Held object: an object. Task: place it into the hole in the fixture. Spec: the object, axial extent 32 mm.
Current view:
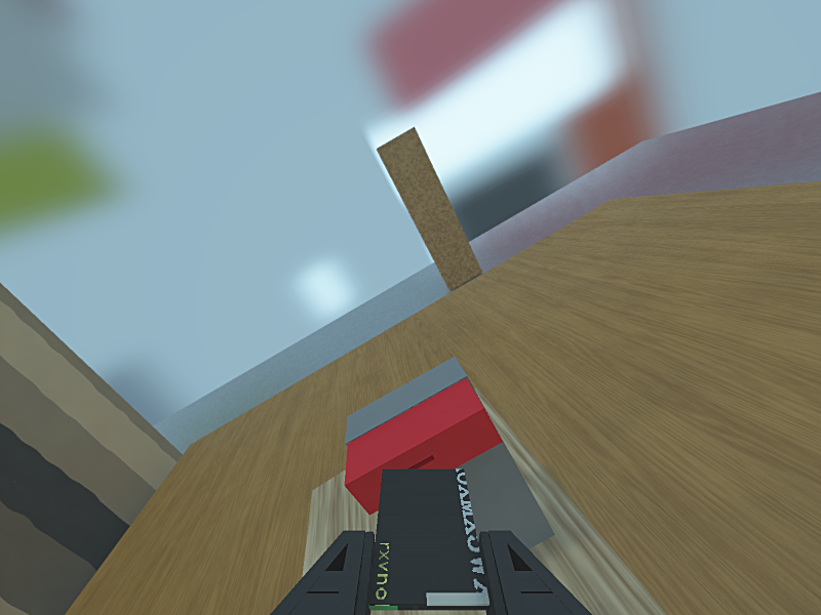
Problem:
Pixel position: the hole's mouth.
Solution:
x=407, y=471
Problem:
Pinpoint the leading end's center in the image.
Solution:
x=423, y=470
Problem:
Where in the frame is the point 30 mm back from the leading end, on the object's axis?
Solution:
x=428, y=595
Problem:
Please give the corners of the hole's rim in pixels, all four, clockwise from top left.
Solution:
x=379, y=484, x=432, y=455, x=435, y=459, x=382, y=487
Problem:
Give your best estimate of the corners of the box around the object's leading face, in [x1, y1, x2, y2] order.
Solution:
[382, 468, 463, 473]
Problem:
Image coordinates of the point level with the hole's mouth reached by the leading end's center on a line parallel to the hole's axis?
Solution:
x=410, y=414
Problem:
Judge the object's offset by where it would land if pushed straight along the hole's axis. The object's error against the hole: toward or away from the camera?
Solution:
Toward
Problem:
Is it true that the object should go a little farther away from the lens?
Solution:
Yes
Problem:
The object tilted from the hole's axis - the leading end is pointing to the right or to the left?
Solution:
right
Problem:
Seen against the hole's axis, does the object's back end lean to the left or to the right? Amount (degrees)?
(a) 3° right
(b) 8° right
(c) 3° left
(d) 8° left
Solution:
d
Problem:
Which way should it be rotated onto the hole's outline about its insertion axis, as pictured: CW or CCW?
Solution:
CCW
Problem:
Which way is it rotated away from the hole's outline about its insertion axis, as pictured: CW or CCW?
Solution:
CW
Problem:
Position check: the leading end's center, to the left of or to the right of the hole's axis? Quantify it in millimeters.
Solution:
right, 5.3 mm
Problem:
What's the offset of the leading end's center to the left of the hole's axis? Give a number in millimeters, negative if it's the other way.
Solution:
-5.3
